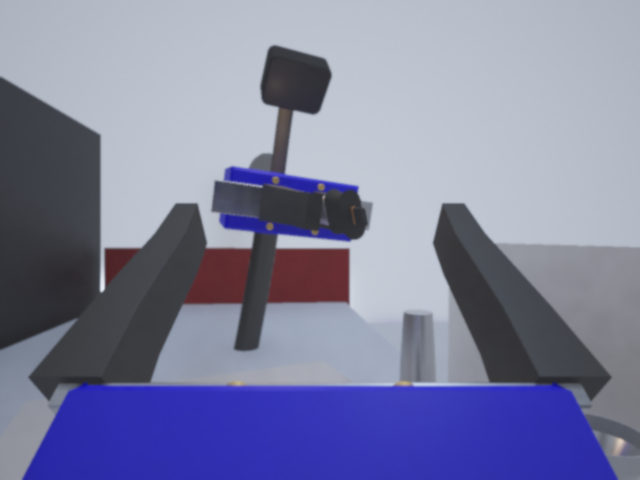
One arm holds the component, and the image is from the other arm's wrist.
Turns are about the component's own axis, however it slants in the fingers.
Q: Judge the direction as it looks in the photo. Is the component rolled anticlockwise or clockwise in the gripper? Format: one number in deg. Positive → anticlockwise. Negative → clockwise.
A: 20

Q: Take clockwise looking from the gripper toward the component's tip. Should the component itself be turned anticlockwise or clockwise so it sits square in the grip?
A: Anticlockwise

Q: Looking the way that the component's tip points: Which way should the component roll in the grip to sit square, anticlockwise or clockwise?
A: Anticlockwise

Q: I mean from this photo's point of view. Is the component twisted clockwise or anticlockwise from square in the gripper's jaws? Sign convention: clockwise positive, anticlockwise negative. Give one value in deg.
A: -20
